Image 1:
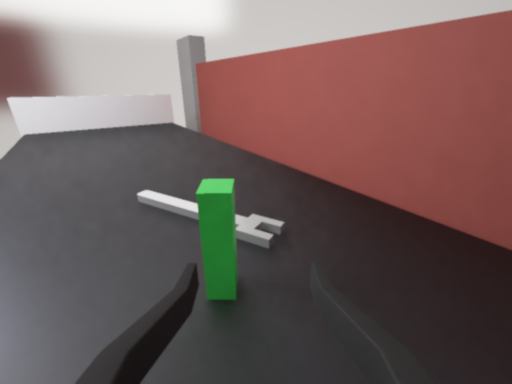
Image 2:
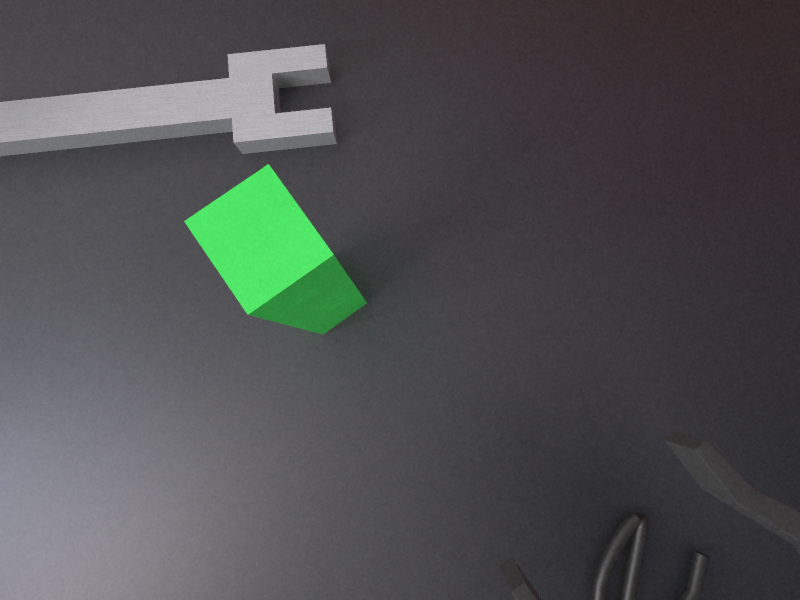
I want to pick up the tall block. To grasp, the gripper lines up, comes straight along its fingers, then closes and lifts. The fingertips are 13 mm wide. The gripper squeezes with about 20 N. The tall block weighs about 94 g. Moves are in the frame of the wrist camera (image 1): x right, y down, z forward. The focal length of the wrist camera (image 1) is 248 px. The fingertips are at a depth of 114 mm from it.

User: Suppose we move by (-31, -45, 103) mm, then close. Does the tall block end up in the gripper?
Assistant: Yes.

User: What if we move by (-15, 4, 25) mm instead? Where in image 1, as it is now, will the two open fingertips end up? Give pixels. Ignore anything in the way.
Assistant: (180, 267) and (273, 266)

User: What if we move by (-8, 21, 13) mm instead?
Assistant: (188, 306) and (289, 306)

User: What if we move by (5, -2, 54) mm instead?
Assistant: (223, 244) and (300, 244)

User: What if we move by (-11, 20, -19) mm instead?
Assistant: (156, 342) and (291, 341)

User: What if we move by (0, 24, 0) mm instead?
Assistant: (196, 325) and (309, 324)

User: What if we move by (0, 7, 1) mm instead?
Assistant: (198, 288) and (310, 287)

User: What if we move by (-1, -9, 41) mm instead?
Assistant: (212, 238) and (295, 237)

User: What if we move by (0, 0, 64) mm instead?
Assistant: (218, 244) and (291, 244)
